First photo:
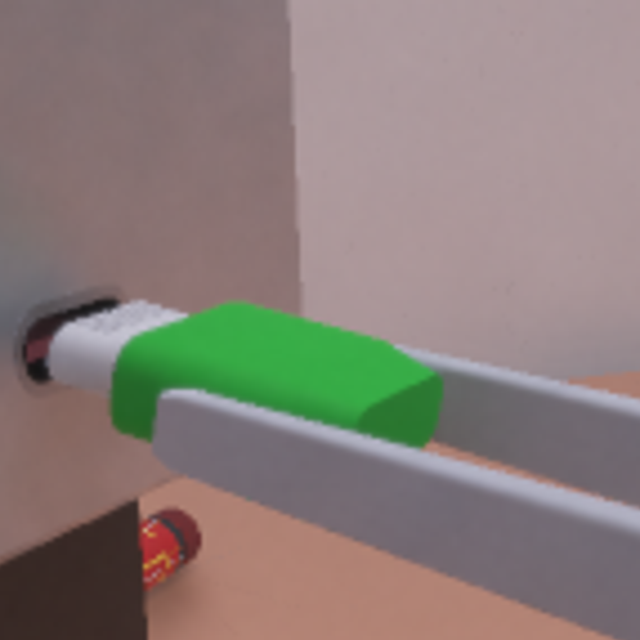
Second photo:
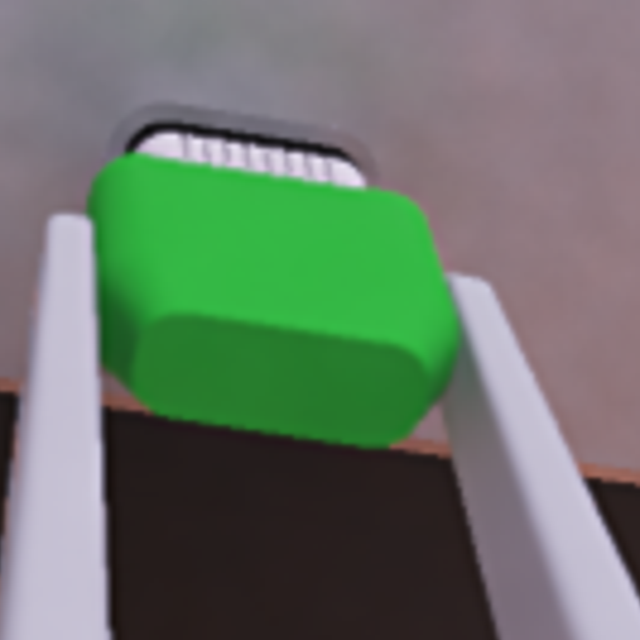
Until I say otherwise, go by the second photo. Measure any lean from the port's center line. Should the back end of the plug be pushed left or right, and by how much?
Right, 2.5°
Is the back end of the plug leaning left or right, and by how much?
Left, 2.5°
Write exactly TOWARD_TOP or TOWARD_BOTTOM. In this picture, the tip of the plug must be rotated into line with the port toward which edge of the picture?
TOWARD_BOTTOM
